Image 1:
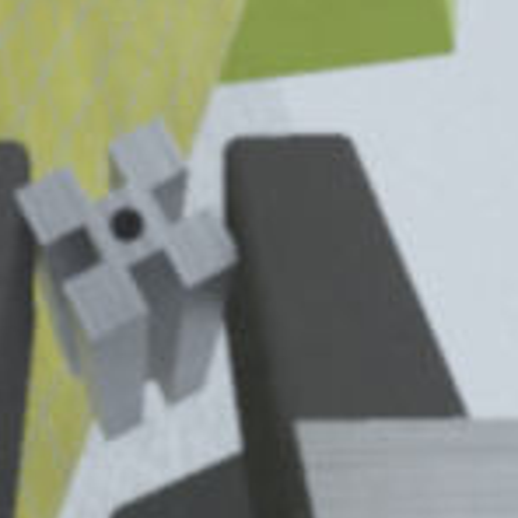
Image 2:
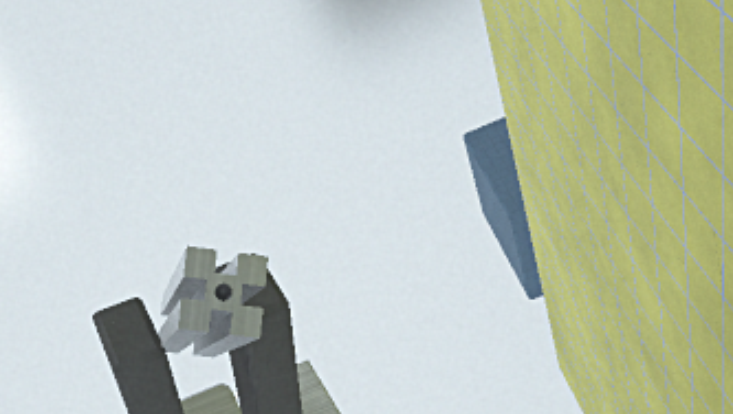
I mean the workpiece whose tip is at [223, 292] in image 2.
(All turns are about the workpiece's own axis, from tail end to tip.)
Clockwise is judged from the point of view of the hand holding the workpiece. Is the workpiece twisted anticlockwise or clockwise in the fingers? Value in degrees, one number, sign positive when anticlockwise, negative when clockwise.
27.5
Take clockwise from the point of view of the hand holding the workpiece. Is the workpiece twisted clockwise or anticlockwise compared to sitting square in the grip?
Anticlockwise
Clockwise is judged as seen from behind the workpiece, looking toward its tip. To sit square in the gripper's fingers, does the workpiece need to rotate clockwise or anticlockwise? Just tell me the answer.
Clockwise
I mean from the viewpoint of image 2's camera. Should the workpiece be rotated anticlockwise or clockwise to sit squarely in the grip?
Anticlockwise
